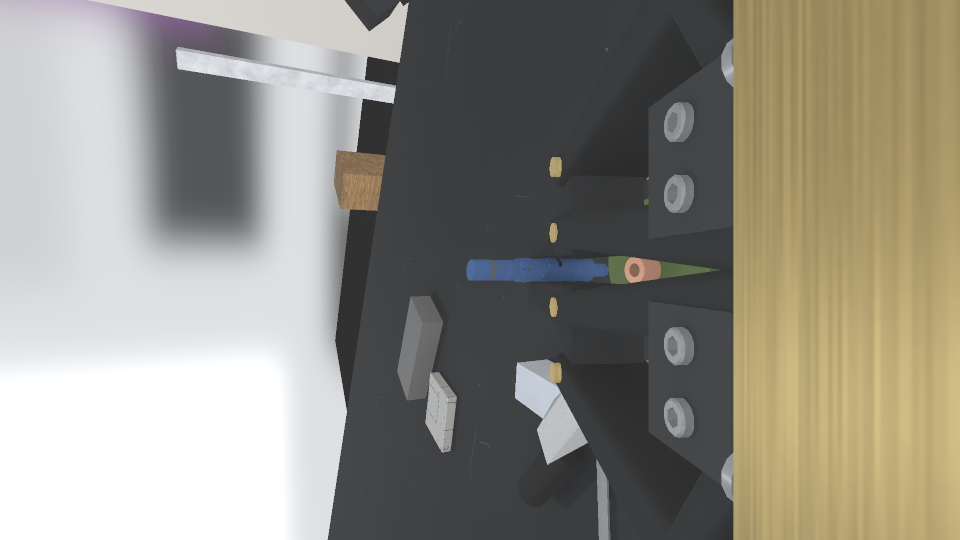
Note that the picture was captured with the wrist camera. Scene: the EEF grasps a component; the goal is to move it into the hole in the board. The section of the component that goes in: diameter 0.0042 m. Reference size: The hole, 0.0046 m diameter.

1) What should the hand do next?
It's lined up and straight, so push it straight in.
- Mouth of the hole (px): (634, 270)
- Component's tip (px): (604, 270)
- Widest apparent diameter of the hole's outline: 13 px
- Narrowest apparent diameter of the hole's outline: 10 px
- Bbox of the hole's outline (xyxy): [629, 263, 639, 276]
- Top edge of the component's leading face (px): (604, 263)
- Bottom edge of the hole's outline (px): (634, 276)
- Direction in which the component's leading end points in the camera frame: [0.90, 0.00, 0.43]
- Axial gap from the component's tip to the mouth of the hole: 13.2 mm
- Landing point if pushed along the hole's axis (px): (634, 270)
